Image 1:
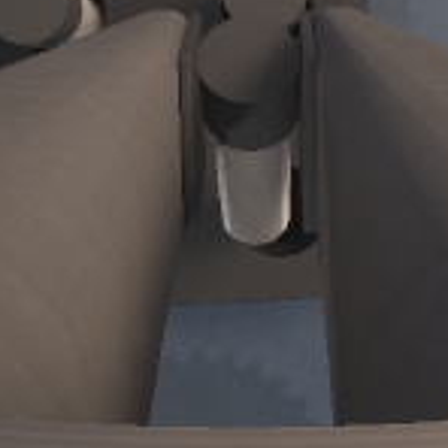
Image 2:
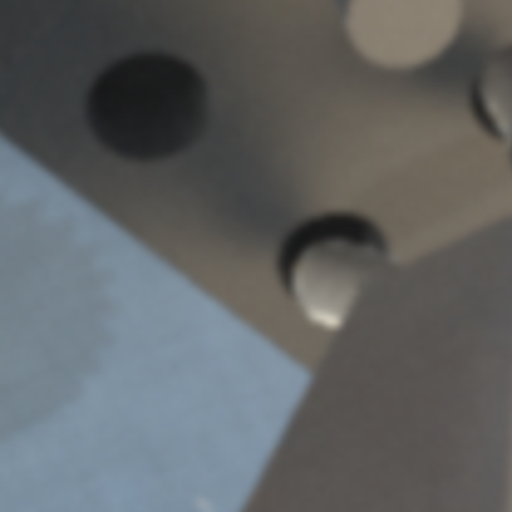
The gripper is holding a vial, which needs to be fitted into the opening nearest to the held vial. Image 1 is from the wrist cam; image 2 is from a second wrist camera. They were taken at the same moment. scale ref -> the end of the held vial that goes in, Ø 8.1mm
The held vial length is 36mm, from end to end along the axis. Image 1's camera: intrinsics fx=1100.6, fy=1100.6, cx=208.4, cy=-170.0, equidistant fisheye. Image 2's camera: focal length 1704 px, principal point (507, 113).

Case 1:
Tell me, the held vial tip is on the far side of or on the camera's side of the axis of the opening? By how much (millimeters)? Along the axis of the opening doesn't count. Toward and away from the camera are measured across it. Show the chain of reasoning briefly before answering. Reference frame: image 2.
Leading end at (326, 278), opening at (333, 259)
Gap along the axis ≈ 6.5 mm
Pushed straight in, it lands at (314, 243)
Its miss has a component of 21.6 px towards the camera
Scale that way ≈ 7.84 px/mm
Offset = 21.6 / 7.84 = 2.8 mm
Final answer: Camera's side, 2.8 mm
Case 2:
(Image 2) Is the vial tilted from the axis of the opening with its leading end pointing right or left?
Left
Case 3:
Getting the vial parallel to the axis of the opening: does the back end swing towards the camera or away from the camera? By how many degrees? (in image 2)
Away, 13°
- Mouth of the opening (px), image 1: (280, 211)
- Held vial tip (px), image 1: (255, 217)
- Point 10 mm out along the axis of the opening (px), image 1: (280, 219)
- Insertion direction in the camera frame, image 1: [0.06, 0.24, 0.97]
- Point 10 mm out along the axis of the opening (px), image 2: (352, 314)
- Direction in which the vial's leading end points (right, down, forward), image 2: [-0.63, -0.11, 0.77]
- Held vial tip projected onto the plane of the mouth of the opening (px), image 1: (256, 212)
